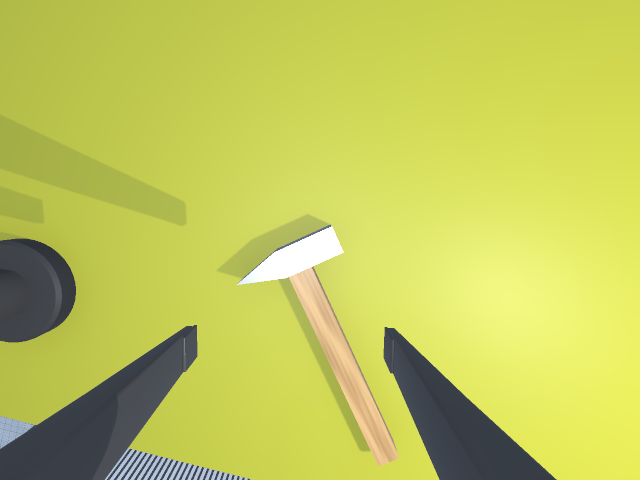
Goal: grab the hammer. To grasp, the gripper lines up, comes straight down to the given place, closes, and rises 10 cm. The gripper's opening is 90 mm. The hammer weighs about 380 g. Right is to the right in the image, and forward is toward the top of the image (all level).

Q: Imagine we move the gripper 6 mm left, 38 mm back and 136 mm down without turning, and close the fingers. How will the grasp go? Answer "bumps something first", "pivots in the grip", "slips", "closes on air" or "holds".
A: holds

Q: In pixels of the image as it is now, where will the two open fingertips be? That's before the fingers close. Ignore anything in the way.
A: [245, 317] and [344, 318]

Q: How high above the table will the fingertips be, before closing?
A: 9 mm
